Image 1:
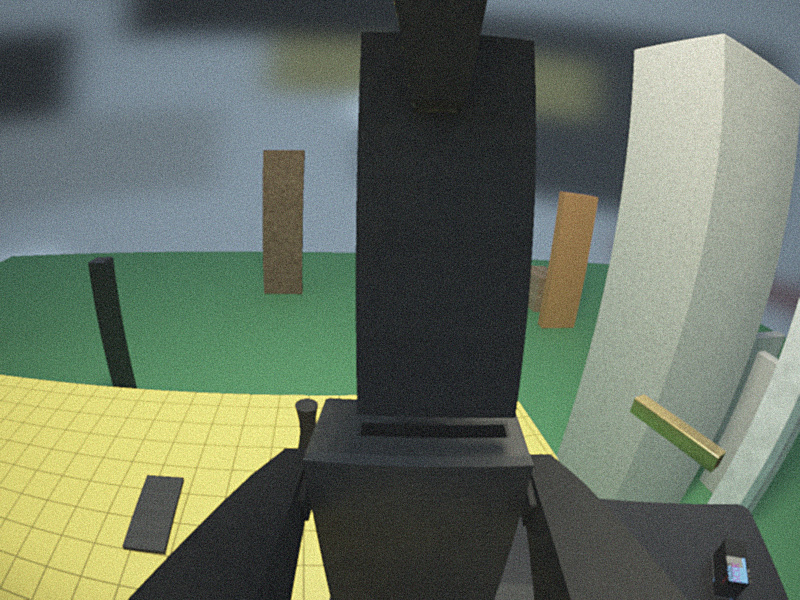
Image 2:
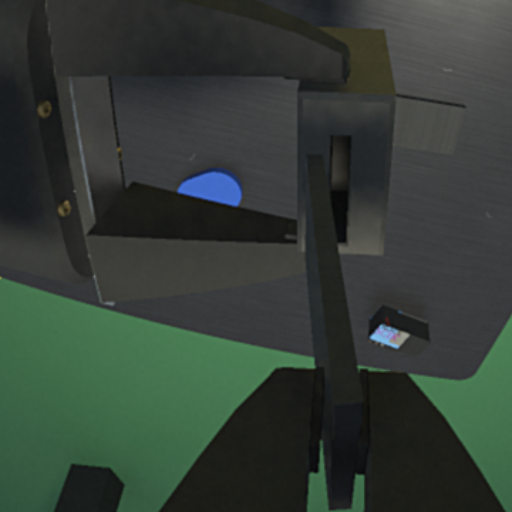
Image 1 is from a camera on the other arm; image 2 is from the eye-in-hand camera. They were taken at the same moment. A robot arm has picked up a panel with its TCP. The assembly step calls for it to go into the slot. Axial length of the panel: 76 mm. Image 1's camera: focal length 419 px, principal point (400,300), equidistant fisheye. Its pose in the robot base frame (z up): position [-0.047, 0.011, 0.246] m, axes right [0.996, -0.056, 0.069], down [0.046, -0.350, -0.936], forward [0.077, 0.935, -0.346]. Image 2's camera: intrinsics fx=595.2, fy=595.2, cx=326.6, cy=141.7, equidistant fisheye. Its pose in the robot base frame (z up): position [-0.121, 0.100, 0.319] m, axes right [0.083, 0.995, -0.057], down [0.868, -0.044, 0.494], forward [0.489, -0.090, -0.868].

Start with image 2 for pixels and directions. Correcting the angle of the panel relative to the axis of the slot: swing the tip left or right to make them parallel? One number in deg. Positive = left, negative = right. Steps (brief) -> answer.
Tip at (313,210)
50 mm back along its center line: (330,351)
If it were straight, that would be at (297,349)
The difference has a component of 32.9 px right
At about 5.25 px/mm, that's 32.9 / 5.25 = 6.3 mm
Its rear end leans asin(6.3 / 50) = 7° that way, so its tip points left
Answer: -7
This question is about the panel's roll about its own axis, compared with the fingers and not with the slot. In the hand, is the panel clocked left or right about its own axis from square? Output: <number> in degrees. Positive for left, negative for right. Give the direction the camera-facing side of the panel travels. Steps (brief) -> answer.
Across its tip, its midline runs from (305,210) to (321,209)
Square in the fingers, that would run from (305,210) to (321,209)
So it's rolled about 0°
Answer: 0
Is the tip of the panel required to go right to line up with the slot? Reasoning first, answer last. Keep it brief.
Tip at (313,210), slot at (338,193)
Gap along the axis ≈ 9.1 mm
Pushed straight in, it lands at (315,192)
Its miss has a component of 23.4 px left
Scale that way ≈ 3.68 px/mm
Offset = 23.4 / 3.68 = 6.4 mm
Answer: yes
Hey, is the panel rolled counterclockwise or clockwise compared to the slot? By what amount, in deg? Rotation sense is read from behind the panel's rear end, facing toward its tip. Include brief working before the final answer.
Across its tip, its midline runs from (305,210) to (321,209)
Matched to the slot, that would run from (305,210) to (321,209)
So it's rolled about 0°
Answer: 0 degrees
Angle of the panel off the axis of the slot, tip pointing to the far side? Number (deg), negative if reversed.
0
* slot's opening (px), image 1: (434,429)
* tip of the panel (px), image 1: (436,413)
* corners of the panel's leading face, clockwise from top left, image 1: (359,405), (511,409), (515,418), (356,414)
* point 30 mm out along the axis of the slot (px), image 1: (440,309)
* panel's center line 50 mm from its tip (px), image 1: (446,164)
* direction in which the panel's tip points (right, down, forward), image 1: [-0.02, 0.98, 0.21]
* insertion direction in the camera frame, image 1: [-0.01, 0.94, 0.33]
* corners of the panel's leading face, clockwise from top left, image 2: (305,153), (322,153), (320,259), (305,260)
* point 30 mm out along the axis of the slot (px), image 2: (335,260)
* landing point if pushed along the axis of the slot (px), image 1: (434,446)
